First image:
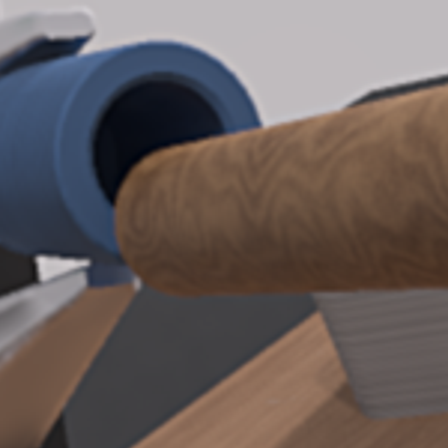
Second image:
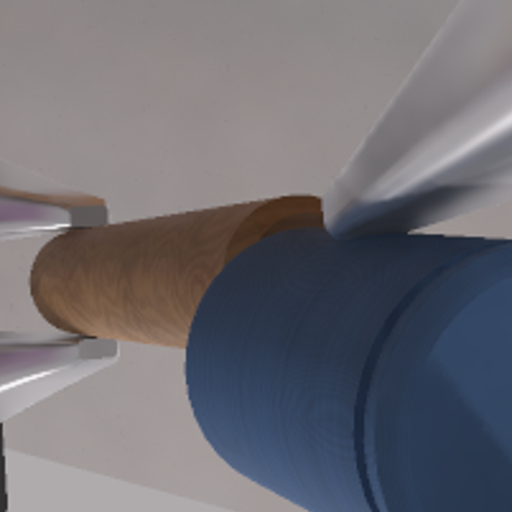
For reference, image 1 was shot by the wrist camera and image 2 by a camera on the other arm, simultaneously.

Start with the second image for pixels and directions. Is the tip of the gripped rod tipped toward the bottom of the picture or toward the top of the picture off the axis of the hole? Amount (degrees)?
up, 4°

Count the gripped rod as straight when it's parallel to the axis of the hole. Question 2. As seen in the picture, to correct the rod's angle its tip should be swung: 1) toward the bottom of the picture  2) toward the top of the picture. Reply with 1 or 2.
1

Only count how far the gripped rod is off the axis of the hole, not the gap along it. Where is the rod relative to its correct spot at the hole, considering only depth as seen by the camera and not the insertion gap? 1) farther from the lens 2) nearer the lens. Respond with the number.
2

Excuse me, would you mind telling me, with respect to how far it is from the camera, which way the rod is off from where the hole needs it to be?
Too near the camera

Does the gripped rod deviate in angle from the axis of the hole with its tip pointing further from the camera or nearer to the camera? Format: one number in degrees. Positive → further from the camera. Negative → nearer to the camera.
-1

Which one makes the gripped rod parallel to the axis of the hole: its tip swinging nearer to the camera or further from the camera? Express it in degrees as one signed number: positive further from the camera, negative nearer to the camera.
1

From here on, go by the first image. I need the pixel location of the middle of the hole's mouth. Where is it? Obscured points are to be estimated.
[165, 154]

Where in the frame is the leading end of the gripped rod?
[177, 222]

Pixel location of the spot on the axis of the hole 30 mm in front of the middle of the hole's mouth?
[280, 147]

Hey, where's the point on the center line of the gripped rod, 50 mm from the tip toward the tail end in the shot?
[394, 195]

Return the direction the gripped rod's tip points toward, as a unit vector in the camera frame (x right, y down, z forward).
[-0.46, 0.11, 0.88]

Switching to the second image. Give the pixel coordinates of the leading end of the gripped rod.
[308, 279]

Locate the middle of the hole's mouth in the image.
[309, 360]

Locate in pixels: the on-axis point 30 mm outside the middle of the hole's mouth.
[211, 332]

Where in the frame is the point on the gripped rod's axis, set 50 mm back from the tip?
[164, 281]

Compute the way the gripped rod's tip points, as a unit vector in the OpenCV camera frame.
[0.30, 0.01, -0.95]

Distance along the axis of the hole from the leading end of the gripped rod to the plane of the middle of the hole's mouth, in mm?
0.5 mm

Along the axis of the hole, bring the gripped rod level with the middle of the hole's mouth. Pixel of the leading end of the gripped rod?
[310, 279]

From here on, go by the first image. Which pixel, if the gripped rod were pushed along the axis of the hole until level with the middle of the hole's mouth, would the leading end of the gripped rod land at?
[175, 222]
